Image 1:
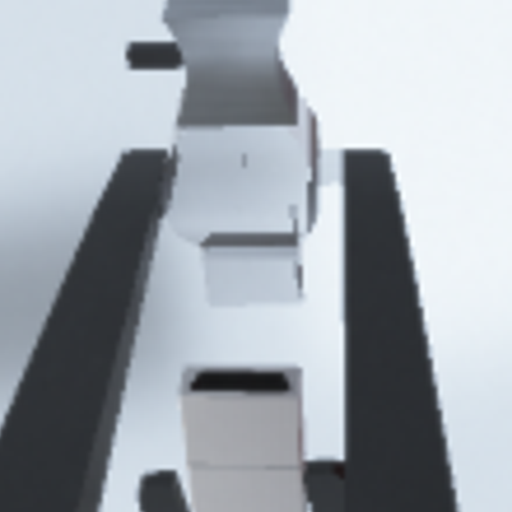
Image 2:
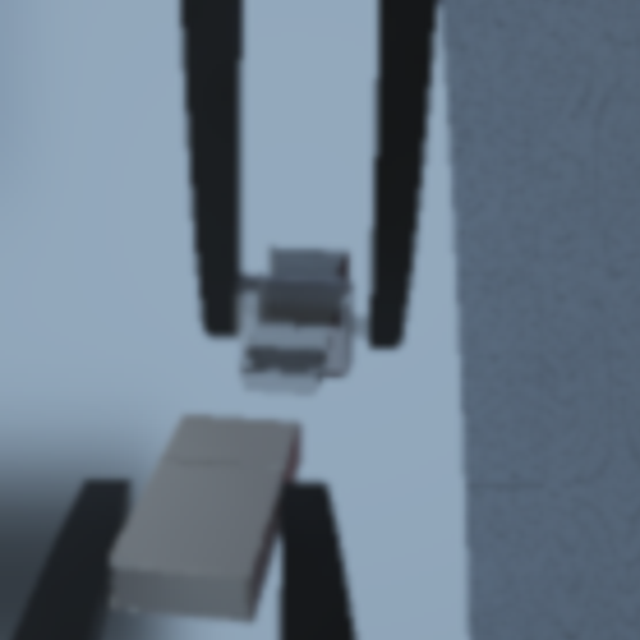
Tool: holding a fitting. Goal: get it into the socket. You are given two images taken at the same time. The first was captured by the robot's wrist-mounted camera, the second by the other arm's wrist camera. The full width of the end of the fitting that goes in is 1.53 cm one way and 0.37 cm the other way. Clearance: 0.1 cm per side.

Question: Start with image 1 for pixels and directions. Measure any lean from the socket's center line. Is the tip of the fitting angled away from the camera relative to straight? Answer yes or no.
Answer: yes

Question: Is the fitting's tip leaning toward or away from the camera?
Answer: It's leaning away from the camera.
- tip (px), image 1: (256, 299)
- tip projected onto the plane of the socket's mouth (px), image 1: (262, 388)

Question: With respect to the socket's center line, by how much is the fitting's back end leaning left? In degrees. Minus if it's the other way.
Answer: 2.1

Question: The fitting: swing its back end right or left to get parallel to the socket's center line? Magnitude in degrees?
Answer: right, 2.1 deg
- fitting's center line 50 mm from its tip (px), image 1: (229, 22)
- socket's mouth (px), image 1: (240, 381)
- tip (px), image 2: (279, 385)
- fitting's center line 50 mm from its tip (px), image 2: (307, 277)
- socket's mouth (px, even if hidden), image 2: (240, 440)
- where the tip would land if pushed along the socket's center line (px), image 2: (262, 432)

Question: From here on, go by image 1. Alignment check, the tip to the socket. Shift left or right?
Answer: left
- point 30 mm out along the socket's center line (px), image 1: (230, 236)

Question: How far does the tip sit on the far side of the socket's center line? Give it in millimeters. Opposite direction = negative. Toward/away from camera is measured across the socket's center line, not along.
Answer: -2.2

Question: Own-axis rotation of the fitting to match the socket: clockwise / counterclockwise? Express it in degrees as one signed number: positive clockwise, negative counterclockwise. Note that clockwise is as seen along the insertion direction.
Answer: 0.9

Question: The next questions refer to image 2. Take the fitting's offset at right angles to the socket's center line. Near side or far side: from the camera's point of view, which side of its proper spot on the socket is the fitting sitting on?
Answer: Near side

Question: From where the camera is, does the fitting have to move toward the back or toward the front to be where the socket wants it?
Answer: back

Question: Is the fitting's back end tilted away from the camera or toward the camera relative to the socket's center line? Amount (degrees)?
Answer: toward, 2.5 deg
